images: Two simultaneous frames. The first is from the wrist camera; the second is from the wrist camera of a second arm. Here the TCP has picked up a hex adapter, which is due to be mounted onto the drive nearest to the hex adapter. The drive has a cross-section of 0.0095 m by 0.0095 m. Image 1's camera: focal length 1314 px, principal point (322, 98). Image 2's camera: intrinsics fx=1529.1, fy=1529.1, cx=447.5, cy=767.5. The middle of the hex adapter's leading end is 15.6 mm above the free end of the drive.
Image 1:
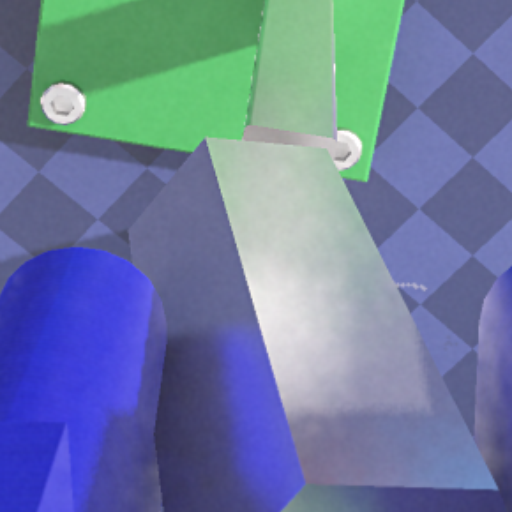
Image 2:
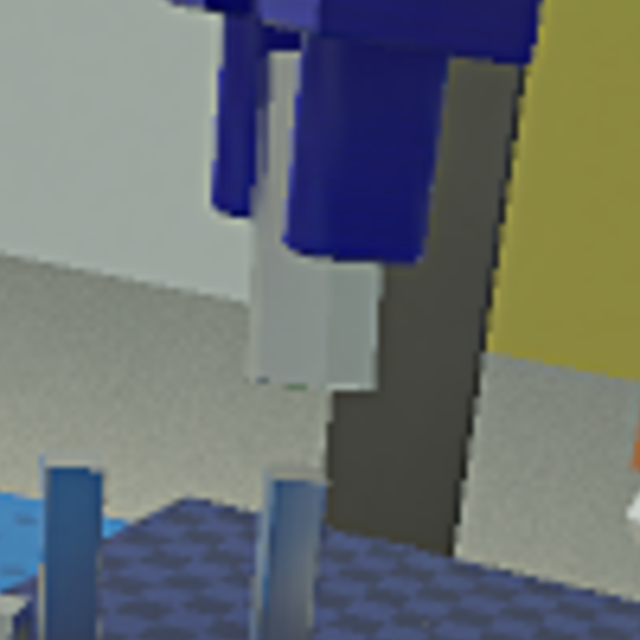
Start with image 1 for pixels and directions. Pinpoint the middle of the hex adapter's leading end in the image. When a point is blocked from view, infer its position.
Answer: (249, 238)

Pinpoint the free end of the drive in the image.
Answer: (284, 174)

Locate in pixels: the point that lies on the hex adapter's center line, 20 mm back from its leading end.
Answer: (285, 355)

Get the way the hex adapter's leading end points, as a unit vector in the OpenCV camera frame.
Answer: [-0.19, -0.35, 0.92]

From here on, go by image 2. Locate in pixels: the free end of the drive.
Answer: (296, 472)

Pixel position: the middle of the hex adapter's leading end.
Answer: (309, 385)

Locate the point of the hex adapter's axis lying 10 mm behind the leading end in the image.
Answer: (312, 322)

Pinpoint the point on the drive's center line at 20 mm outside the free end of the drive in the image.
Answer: (307, 354)

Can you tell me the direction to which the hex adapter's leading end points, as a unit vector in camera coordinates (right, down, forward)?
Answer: [-0.08, 0.96, 0.27]

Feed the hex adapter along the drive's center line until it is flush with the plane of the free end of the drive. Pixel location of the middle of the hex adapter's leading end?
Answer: (300, 477)

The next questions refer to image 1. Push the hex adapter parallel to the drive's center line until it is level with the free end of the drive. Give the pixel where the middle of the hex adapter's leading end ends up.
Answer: (257, 171)

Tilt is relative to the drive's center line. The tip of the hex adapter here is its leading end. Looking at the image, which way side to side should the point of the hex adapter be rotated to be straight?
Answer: Right

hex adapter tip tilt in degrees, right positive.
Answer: -11.2

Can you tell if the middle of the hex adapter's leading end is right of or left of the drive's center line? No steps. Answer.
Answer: left

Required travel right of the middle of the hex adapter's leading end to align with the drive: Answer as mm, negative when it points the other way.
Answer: 2.7

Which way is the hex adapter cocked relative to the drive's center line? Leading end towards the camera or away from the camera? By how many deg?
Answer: 0.4° towards

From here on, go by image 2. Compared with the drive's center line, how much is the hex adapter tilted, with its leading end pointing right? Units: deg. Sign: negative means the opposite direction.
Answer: 2.8

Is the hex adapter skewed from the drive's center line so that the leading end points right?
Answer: yes

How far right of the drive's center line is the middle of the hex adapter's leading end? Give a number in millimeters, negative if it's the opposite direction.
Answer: 0.8

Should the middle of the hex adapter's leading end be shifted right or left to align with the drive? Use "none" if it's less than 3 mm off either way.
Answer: none

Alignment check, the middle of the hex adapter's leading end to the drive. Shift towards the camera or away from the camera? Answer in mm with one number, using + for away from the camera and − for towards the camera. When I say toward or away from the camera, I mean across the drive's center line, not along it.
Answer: 2.6

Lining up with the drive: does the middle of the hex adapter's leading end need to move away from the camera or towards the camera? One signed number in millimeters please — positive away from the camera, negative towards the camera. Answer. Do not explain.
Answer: 2.6
